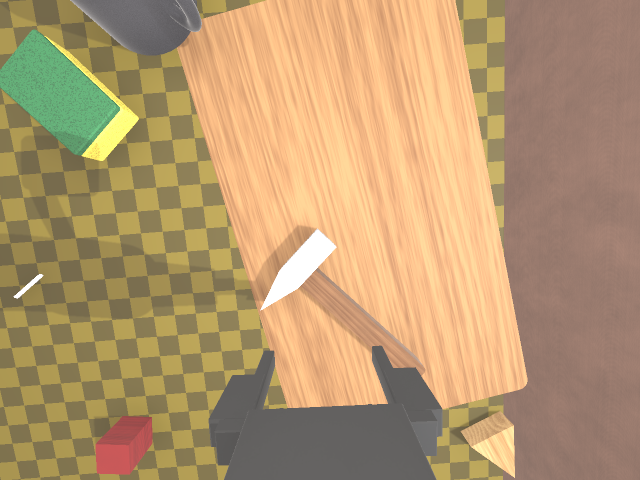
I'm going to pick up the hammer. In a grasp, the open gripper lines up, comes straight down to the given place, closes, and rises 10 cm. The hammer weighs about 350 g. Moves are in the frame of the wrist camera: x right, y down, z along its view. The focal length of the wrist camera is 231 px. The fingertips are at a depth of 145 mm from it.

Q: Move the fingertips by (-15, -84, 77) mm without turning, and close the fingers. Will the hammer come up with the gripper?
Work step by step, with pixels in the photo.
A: Open fingertips: (275, 229) and (338, 226)
Their height above the table: 11 mm
Way in: clear.
The fingers overlap it by 13 mm from their tips.
They only catch its edge, so the first finger pushes it aside.
Answer: No
